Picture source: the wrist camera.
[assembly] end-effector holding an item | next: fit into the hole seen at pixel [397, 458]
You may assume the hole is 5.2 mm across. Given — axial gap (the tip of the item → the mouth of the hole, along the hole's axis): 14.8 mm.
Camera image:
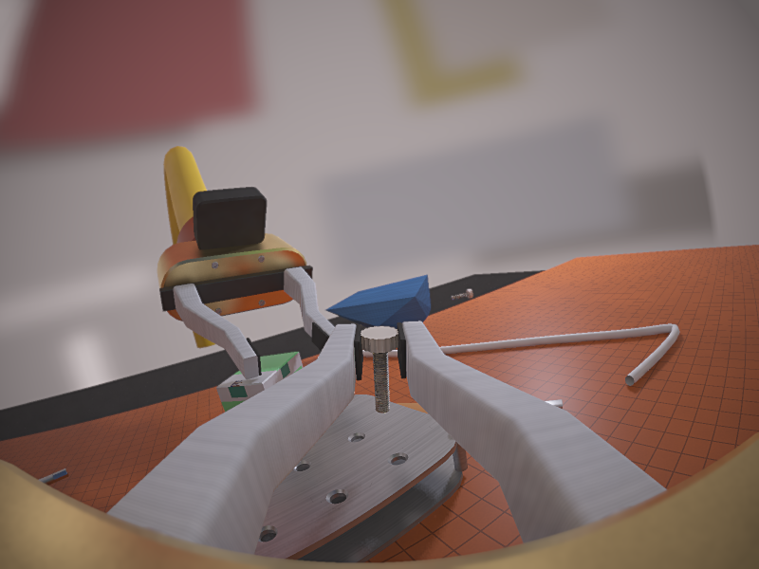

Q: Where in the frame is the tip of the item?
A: (382, 409)
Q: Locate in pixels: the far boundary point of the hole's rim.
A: (396, 454)
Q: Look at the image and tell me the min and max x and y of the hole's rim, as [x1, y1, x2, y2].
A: [390, 454, 405, 463]
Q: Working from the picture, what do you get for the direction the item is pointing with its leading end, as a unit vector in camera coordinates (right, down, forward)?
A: [0.04, 0.98, 0.20]
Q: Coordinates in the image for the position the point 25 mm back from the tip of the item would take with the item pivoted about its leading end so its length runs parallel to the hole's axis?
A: (366, 341)
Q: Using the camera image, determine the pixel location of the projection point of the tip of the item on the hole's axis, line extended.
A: (388, 422)
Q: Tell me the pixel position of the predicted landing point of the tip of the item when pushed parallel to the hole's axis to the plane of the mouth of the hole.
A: (391, 444)
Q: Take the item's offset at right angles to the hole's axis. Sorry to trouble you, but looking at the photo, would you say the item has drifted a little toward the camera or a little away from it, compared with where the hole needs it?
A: away
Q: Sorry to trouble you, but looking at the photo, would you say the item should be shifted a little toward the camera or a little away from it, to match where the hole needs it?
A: toward
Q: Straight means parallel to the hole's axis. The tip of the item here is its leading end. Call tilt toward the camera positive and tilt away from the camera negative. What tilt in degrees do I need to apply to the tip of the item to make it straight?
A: +7°
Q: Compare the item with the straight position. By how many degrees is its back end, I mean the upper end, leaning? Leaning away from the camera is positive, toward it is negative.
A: -7°
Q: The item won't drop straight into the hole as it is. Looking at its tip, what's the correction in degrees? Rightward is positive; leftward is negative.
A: +9°
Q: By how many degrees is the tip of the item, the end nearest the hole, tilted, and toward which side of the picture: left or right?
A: 9° to the left
